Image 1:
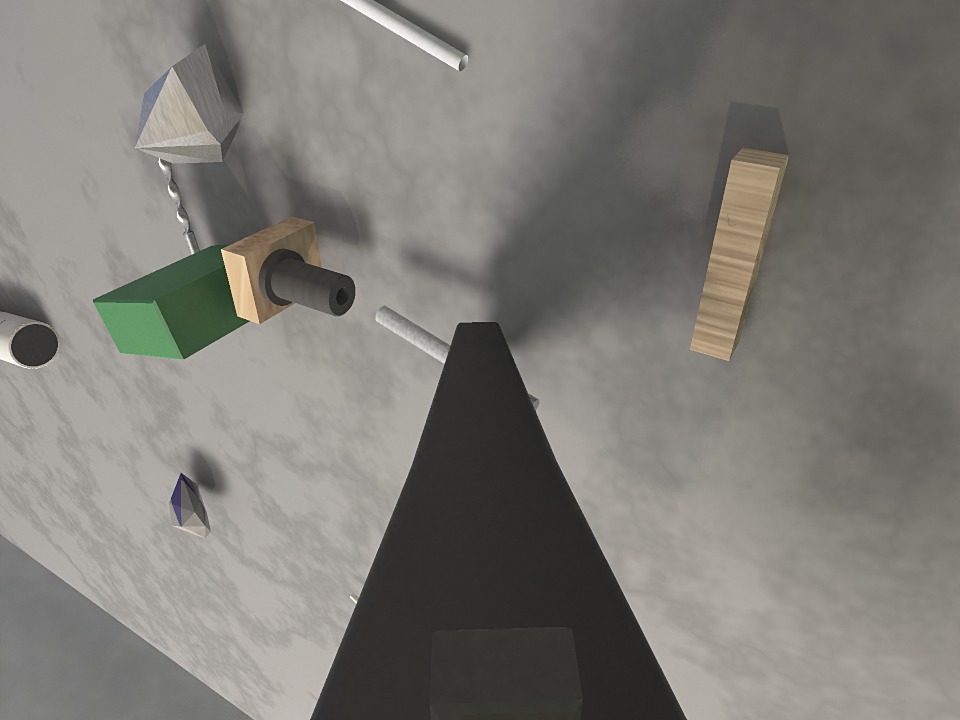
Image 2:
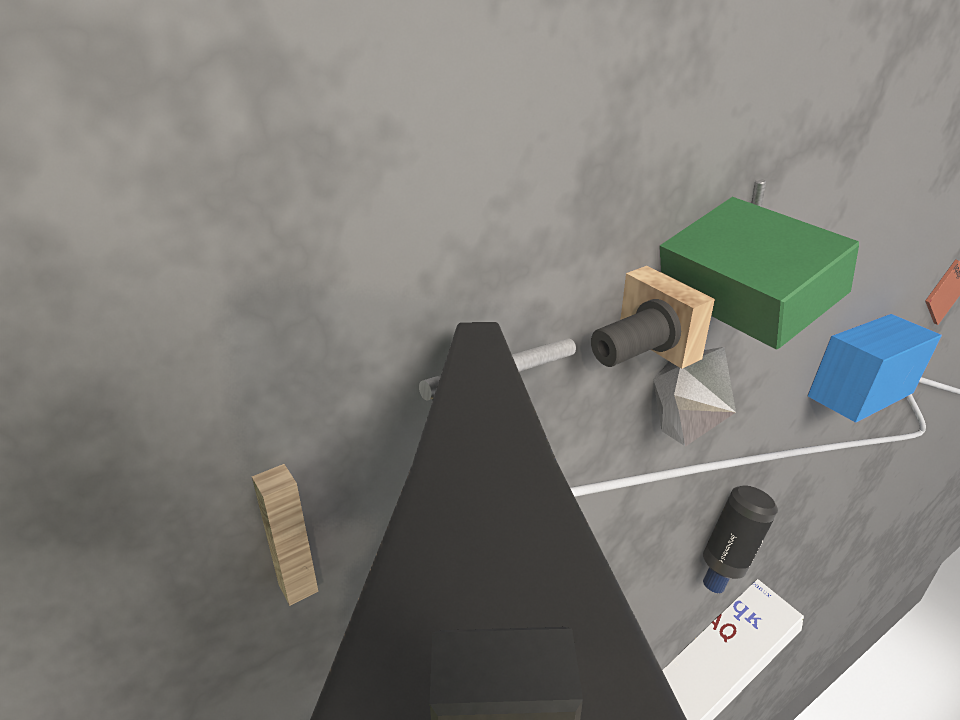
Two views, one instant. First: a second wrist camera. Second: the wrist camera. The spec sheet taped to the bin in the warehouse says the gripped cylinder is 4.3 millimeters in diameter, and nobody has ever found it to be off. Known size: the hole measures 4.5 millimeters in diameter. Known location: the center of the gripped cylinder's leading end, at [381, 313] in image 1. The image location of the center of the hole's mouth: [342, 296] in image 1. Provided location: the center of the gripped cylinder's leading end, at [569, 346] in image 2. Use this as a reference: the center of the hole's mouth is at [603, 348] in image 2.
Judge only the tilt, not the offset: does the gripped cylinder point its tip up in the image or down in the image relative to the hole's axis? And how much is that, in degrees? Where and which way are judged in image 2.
Down, 4°

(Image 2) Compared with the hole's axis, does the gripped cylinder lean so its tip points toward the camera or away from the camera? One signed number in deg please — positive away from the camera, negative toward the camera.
11

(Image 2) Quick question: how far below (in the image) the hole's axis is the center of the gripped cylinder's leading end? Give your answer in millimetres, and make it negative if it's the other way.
-3.7

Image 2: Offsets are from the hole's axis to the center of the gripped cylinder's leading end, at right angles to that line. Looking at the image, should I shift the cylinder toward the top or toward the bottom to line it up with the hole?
Shift it toward the bottom of the image.
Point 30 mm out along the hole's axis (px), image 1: [445, 329]
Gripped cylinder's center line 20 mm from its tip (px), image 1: [445, 353]
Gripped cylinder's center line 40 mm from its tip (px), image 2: [443, 384]
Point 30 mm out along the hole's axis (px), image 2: [509, 388]
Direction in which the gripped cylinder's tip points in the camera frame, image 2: [0.75, -0.21, 0.62]
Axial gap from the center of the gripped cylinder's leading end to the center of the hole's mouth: 9.9 mm
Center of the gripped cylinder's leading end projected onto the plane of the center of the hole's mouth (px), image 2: [598, 334]
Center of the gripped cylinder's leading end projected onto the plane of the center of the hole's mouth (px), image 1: [350, 303]
